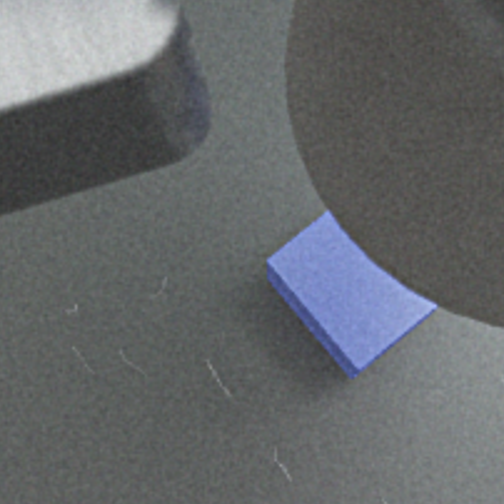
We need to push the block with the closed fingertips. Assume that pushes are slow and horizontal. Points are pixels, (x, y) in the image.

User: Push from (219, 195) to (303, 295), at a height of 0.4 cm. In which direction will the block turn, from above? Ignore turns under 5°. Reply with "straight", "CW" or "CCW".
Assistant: CCW
